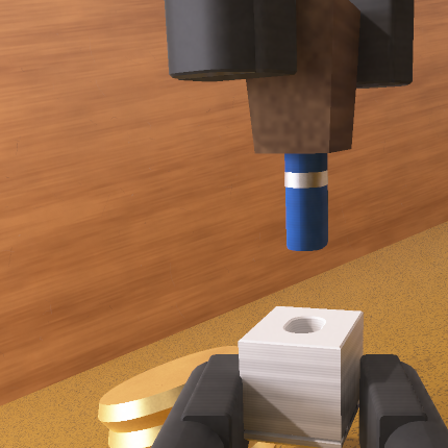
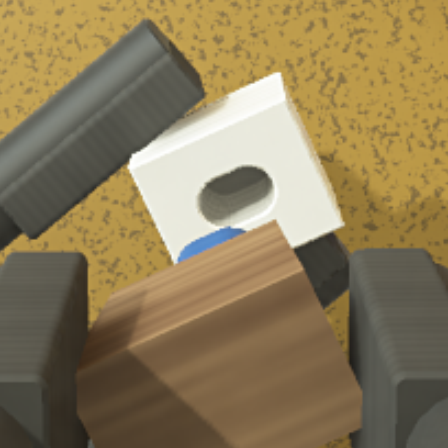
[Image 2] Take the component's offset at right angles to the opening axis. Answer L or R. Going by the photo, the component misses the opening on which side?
L
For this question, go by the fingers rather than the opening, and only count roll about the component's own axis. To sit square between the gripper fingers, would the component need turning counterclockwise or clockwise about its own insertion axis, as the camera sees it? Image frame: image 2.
Clockwise
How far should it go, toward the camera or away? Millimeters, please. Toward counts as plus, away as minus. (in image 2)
+3.6 mm
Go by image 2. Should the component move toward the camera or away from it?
toward
